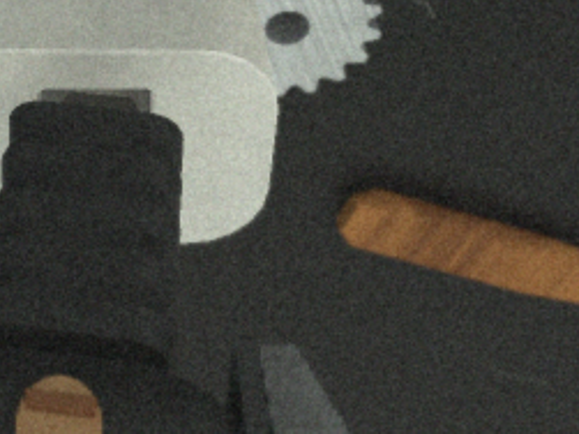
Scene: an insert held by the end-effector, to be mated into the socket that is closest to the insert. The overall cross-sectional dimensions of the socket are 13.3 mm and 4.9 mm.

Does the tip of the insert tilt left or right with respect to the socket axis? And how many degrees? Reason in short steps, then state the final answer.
Tip at x=101, y=101
30 mm back along its center line: x=70, y=381
If it were straight, that would be at x=112, y=371
The difference has a component of 42.6 px left
At about 10.89 px/mm, that's 42.6 / 10.89 = 3.9 mm
Its tail end leans asin(3.9 / 30) = 7° that way, so its tip points right
Answer: Right, 7 degrees

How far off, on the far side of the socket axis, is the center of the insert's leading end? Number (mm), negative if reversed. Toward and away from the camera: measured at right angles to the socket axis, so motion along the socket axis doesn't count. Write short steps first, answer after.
Tip at x=101, y=101, socket at x=96, y=106
Gap along the axis ≈ 3.4 mm
Pushed straight in, it lands at x=100, y=77
Its miss has a component of 28.6 px toward the camera
Scale that way ≈ 6.06 px/mm
Offset = 28.6 / 6.06 = 4.7 mm
Answer: -4.7

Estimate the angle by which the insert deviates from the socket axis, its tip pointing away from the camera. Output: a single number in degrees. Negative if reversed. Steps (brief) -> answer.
If it were straight, the insert would be seen about 49° from end-on
It's seen about 52° from end-on
Its tail end leans 52 - 49 = 3° away from the camera, so its tip points toward the camera
Answer: -3

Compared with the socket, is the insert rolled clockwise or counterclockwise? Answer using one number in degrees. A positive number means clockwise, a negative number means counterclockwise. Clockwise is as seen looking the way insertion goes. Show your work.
Across its tip, its midline runs from x=70, y=98 to x=132, y=104
Matched to the socket, that would run from x=70, y=97 to x=132, y=104
So it's rolled about 0°
Answer: 0
